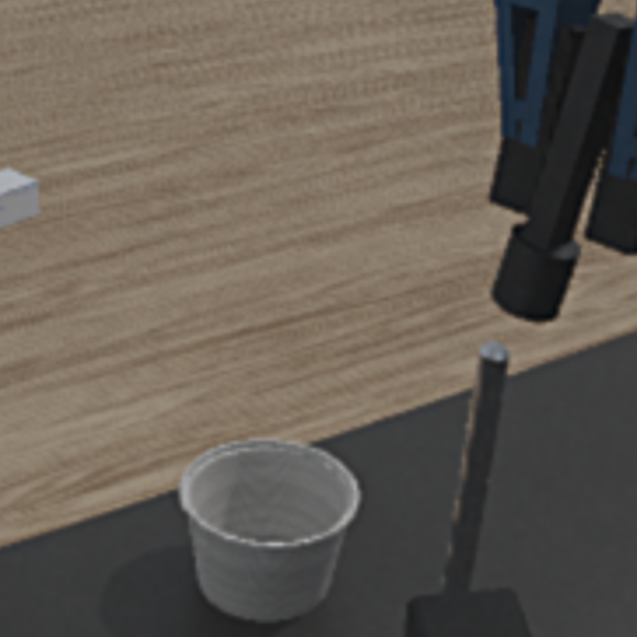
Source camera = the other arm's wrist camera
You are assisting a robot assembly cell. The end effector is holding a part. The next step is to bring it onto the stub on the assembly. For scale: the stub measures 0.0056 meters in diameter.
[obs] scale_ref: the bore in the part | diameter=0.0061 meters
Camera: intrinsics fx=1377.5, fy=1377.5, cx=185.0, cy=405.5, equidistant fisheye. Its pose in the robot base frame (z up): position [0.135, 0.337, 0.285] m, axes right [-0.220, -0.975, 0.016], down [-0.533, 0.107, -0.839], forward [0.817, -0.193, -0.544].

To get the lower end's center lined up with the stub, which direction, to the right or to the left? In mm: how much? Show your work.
Lower end at (524, 304), stub at (495, 346)
Gap along the axis ≈ 6.4 mm
Pushed straight on, it lands at (519, 335)
Its miss has a component of 22.1 px to the right
Scale that way ≈ 5.58 px/mm
Offset = 22.1 / 5.58 = 4.0 mm
Answer: Left, 4.0 mm

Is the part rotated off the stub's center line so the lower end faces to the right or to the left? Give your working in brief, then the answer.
Lower end at (524, 304)
50 mm back along its center line: (610, 44)
If it were straight, that would be at (562, 34)
The difference has a component of 49.3 px to the right
At about 6.13 px/mm, that's 49.3 / 6.13 = 8.0 mm
Its tail end leans asin(8.0 / 50) = 9° that way, so its lower end points to the left
Answer: Left

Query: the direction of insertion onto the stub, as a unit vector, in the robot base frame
[0.00, 0.00, -1.00]

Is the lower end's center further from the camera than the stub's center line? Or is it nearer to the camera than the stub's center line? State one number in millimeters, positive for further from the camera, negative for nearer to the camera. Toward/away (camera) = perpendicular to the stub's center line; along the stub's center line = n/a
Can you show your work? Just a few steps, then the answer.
Lower end at (524, 304), stub at (495, 346)
Gap along the axis ≈ 6.4 mm
Pushed straight on, it lands at (519, 335)
Its miss has a component of 14.9 px further from the camera
Scale that way ≈ 2.73 px/mm
Offset = 14.9 / 2.73 = 5.5 mm
Answer: 5.5

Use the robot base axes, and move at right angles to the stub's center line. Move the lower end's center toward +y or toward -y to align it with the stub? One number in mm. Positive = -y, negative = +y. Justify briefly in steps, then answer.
Move to the right ≈ -4.0 mm, along [-0.48, -0.88, 0.00]
Move further from the camera ≈ -5.5 mm, along [0.88, -0.48, 0.00]
y: -4.0 × -0.88 + -5.5 × -0.48 = 6.2 mm
Answer: -6.2

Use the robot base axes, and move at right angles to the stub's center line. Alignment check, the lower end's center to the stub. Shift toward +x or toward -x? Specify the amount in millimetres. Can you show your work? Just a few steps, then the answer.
Move to the right ≈ -4.0 mm, along [-0.48, -0.88, 0.00]
Move further from the camera ≈ -5.5 mm, along [0.88, -0.48, 0.00]
x: -4.0 × -0.48 + -5.5 × 0.88 = -2.9 mm
Answer: -x, 2.9 mm

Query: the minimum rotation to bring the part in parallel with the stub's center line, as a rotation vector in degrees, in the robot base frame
[-9, 3, 0]

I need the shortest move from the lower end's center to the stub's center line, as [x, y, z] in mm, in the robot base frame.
[-2.9, 6.1, 0.0]
